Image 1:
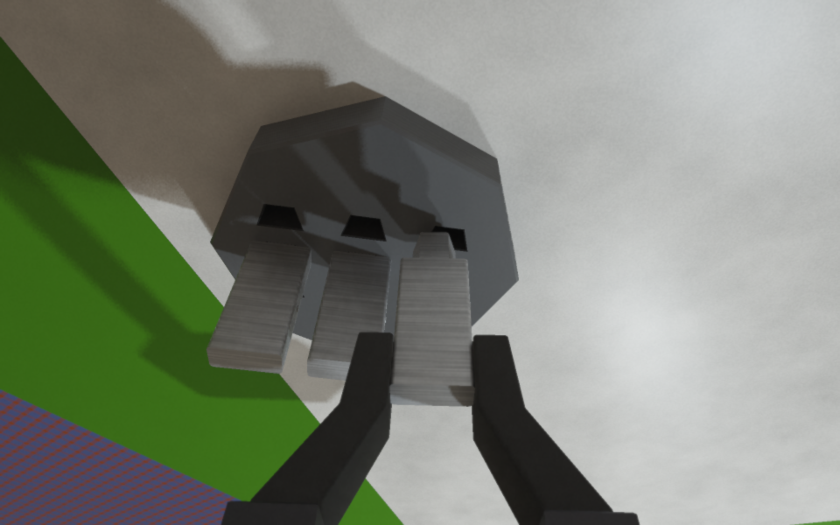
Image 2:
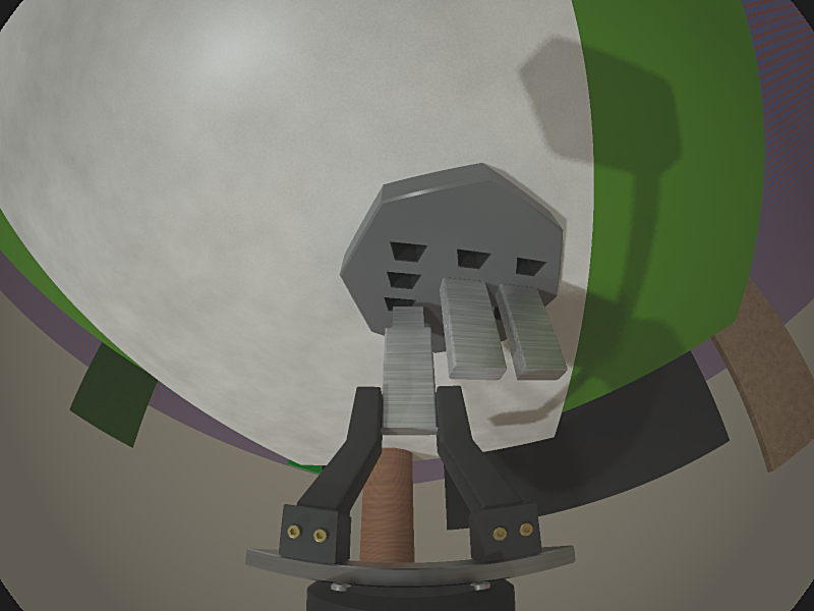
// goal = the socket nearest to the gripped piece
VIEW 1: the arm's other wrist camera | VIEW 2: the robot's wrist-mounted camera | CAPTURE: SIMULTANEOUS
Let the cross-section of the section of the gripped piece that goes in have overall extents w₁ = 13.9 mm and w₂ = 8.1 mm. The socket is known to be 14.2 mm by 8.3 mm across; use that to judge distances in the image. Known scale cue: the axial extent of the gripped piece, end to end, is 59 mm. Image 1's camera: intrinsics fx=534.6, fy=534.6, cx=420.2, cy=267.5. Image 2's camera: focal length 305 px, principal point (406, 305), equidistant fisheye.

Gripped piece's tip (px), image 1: (434, 241)
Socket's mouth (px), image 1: (447, 238)
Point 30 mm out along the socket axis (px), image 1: (448, 304)
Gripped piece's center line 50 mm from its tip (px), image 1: (432, 366)
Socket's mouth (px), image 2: (399, 305)
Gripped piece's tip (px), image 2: (408, 312)
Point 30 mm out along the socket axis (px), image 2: (398, 357)
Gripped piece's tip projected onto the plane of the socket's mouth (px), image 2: (408, 307)
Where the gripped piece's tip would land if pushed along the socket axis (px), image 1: (434, 235)
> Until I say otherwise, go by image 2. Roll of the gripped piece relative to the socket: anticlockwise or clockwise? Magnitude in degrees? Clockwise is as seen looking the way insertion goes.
Anticlockwise, 8°
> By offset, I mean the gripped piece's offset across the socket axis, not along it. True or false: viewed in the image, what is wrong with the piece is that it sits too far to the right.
True
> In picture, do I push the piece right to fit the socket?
No
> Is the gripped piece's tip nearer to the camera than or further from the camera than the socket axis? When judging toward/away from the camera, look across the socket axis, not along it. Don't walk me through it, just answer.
Further
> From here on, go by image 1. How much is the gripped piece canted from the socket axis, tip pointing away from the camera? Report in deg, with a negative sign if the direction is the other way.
0
